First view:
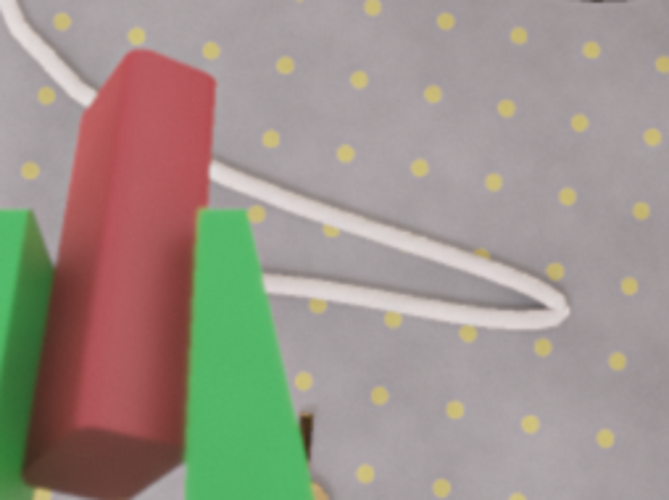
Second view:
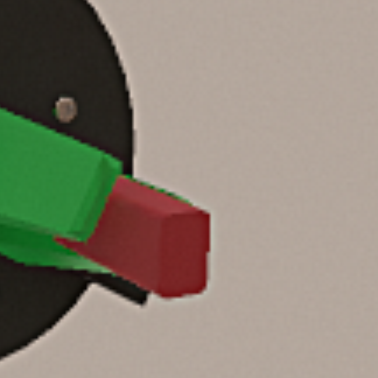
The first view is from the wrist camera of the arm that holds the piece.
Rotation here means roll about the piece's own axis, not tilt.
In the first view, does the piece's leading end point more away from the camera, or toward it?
away

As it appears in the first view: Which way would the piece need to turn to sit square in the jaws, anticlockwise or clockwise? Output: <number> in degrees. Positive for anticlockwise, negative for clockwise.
31
